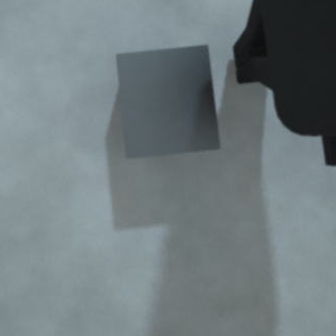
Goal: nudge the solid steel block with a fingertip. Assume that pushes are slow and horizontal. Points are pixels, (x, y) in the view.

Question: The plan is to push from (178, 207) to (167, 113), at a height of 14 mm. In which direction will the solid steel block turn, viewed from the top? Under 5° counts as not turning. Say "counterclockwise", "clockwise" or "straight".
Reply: straight
